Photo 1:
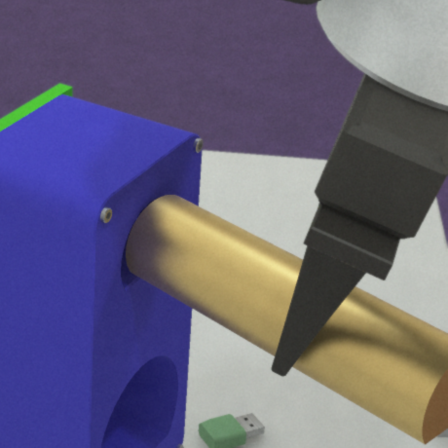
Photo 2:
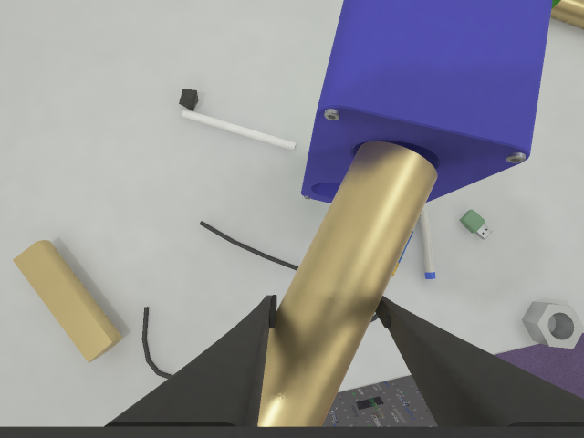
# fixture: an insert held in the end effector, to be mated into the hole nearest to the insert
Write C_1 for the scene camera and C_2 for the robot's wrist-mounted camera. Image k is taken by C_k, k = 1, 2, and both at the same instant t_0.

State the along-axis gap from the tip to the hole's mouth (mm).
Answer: 4.0 mm

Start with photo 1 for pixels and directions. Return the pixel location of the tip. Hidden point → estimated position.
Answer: [158, 237]

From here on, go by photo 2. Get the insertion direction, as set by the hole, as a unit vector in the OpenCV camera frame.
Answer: [0.23, -0.96, 0.13]

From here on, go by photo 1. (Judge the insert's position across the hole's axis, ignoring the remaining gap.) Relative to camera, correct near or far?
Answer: Far

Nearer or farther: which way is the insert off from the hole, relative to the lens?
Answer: Nearer

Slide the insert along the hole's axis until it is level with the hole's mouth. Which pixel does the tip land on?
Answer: [148, 233]

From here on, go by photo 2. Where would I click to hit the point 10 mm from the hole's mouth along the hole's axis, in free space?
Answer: [388, 182]

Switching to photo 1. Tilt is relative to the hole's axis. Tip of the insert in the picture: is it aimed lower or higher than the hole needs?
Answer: higher

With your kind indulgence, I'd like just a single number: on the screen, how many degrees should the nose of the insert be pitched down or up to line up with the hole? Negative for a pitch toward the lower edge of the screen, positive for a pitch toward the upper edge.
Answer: -8°

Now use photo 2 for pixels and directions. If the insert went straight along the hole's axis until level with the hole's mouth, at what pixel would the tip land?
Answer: [398, 155]

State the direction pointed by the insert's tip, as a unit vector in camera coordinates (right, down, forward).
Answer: [0.46, -0.88, 0.12]

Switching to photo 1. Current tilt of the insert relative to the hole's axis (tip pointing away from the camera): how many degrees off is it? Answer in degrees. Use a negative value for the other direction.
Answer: 11

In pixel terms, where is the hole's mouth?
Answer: [147, 246]

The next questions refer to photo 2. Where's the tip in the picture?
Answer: [396, 164]

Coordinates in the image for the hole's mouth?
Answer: [393, 159]

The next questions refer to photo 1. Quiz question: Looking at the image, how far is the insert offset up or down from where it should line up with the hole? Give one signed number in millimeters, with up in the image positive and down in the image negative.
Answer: +4.5 mm

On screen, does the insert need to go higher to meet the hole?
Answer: No

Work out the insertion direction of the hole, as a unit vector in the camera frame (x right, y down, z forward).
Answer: [-0.78, -0.24, 0.57]

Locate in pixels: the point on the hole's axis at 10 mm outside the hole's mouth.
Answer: [172, 255]

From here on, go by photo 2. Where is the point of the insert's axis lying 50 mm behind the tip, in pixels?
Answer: [341, 277]
